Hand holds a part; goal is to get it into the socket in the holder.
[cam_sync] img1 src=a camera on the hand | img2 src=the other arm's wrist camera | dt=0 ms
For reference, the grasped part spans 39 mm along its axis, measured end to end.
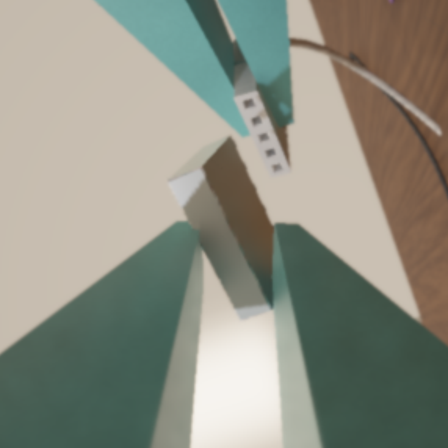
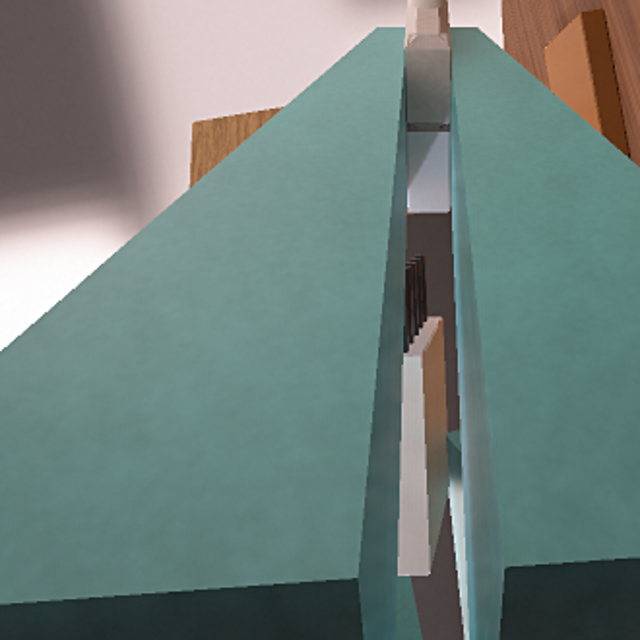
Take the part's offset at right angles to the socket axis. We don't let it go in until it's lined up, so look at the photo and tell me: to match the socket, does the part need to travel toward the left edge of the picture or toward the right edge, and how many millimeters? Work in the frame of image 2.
Toward the right edge, 2.9 mm
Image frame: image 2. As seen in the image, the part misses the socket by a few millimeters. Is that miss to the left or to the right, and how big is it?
To the left, 2.9 mm
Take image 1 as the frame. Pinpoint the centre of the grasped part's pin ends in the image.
(252, 187)
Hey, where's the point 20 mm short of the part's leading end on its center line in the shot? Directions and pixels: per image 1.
(239, 214)
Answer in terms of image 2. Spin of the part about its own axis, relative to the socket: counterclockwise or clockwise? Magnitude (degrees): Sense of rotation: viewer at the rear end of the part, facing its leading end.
7° counterclockwise
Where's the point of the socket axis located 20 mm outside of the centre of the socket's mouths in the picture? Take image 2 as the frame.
(429, 272)
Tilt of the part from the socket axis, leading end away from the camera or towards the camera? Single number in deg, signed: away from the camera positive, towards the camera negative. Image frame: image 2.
31
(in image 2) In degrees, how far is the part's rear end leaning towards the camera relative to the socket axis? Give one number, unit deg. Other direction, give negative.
31
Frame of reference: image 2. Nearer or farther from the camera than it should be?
nearer
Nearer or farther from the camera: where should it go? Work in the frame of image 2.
farther
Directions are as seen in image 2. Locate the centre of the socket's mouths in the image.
(428, 161)
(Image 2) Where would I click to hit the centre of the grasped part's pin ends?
(410, 262)
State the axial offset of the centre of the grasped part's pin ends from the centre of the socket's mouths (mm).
17.0
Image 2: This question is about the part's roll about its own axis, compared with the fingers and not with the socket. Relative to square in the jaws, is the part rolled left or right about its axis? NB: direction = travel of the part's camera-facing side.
Left
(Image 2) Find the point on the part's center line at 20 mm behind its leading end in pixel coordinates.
(415, 397)
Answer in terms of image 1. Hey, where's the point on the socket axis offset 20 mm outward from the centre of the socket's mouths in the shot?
(267, 198)
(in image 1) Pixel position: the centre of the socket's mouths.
(264, 137)
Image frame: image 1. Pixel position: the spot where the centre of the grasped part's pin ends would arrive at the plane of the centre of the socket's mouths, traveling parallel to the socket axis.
(251, 136)
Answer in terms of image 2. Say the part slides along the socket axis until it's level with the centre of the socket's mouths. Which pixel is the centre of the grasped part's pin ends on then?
(408, 167)
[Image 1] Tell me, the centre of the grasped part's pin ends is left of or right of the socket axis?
Left
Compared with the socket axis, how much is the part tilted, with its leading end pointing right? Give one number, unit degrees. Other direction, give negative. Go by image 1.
7
